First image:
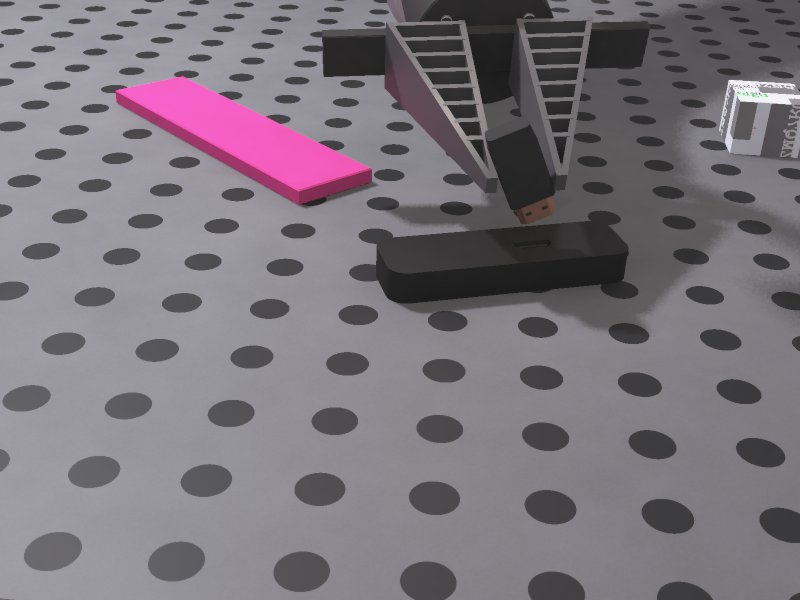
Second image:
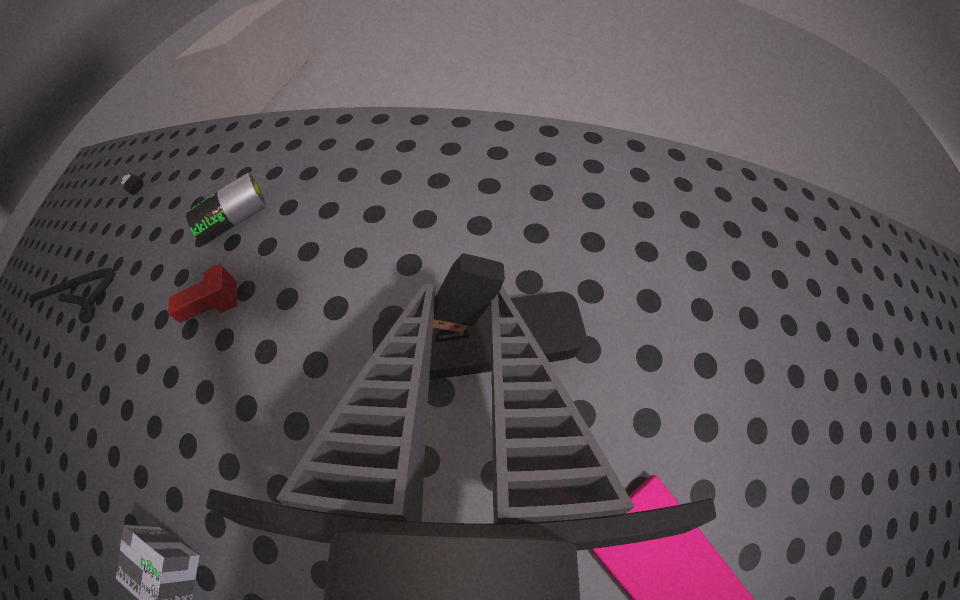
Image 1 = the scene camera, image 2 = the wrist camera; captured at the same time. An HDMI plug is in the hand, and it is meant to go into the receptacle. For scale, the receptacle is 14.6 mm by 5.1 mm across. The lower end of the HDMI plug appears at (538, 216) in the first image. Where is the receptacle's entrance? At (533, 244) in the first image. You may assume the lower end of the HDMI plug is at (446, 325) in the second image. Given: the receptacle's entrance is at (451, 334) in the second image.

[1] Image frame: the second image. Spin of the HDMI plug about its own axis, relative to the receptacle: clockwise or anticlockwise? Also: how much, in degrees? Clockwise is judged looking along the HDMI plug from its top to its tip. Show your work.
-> Across its tip, its midline runs from (429, 322) to (462, 328)
Matched to the receptacle, that would run from (429, 324) to (462, 326)
So it's rolled about 8° clockwise
So: Clockwise, 8°

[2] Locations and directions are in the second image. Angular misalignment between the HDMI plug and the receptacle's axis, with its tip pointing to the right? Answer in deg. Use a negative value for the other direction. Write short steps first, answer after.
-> Tip at (446, 325)
30 mm back along its center line: (472, 283)
If it were straight, that would be at (436, 287)
The difference has a component of 36.7 px to the right
At about 2.95 px/mm, that's 36.7 / 2.95 = 12.4 mm
Its top leans asin(12.4 / 30) = 24° that way, so its tip points to the left
So: -24

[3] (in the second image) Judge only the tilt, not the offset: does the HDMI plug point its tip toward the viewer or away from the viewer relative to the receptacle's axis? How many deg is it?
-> 0°

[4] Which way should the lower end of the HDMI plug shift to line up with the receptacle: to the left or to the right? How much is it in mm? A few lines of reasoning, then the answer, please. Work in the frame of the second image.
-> Tip at (446, 325), receptacle at (451, 334)
Gap along the axis ≈ 11.0 mm
Pushed straight in, it lands at (448, 335)
Its miss has a component of 2.8 px to the left
Scale that way ≈ 2.33 px/mm
Offset = 2.8 / 2.33 = 1.2 mm
So: Right, 1.2 mm
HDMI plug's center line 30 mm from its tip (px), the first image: (514, 150)
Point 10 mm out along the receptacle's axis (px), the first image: (535, 219)
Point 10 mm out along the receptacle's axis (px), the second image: (449, 324)
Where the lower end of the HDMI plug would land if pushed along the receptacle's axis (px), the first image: (535, 243)

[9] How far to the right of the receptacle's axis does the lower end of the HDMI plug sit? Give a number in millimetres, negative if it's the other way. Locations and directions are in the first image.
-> 0.9

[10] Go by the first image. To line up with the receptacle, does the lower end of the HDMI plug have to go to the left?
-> Yes

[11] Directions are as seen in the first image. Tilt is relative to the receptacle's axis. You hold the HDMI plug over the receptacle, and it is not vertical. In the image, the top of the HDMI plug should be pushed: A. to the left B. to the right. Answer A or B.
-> B
